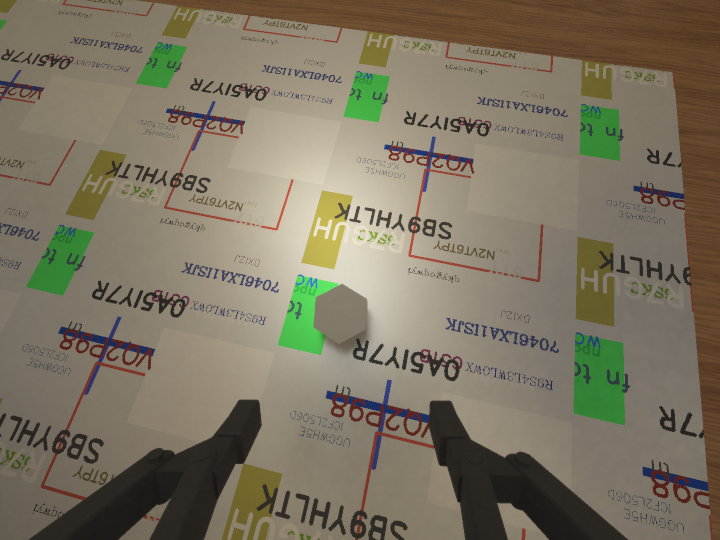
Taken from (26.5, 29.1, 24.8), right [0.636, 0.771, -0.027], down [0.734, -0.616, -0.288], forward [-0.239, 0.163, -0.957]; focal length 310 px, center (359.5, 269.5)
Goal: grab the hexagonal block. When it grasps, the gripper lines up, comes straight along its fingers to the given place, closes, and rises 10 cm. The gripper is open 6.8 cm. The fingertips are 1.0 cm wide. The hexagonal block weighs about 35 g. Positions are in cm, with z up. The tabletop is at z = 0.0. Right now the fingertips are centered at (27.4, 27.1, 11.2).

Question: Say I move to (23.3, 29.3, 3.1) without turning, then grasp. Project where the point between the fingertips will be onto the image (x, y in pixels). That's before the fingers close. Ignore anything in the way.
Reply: (340, 324)

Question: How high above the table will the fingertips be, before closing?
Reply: 3.1 cm

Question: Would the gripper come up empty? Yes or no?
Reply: No
